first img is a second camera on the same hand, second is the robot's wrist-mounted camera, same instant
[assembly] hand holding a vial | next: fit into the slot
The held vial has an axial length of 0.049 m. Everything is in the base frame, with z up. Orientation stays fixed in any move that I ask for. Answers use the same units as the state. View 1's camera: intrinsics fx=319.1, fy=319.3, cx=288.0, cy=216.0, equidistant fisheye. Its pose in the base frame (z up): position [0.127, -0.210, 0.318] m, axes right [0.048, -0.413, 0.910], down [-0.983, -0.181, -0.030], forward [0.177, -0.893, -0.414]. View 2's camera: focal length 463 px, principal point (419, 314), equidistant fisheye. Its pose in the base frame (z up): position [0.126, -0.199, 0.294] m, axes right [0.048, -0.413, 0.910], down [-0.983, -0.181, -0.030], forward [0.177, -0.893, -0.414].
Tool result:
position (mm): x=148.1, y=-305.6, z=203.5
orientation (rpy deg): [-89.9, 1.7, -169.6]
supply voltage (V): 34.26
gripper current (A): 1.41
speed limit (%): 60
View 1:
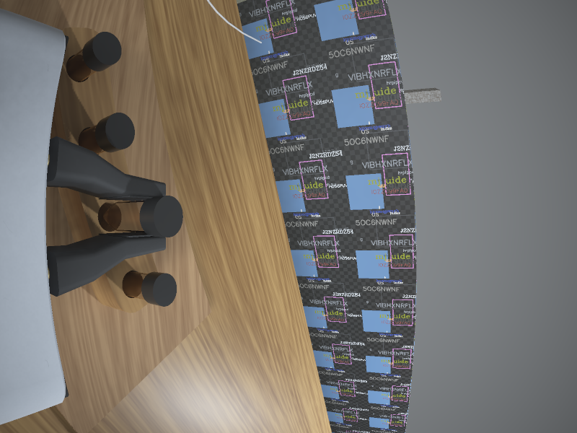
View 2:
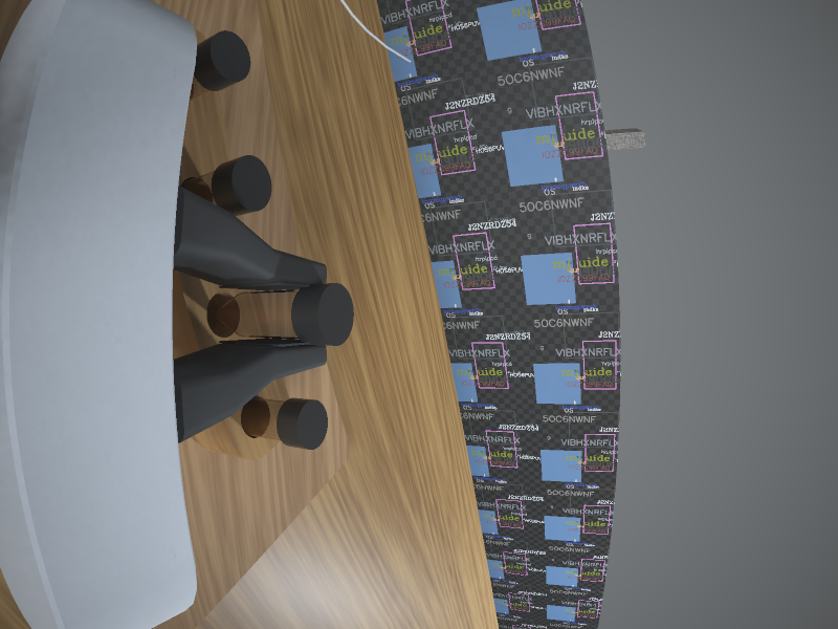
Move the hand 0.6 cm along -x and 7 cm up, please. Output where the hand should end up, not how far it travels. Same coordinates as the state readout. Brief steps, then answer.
Now at x=148.1, y=-305.6, z=203.5
Move by x=-6.0, y=0.0, z=70.0
x: 148.1 - 6.0 = 142.1
y: -305.6 + 0.0 = -305.6
z: 203.5 + 70.0 = 273.5
Answer: x=142.1, y=-305.6, z=273.5

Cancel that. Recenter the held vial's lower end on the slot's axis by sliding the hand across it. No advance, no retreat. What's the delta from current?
x=0.8, y=-4.3, z=0.0
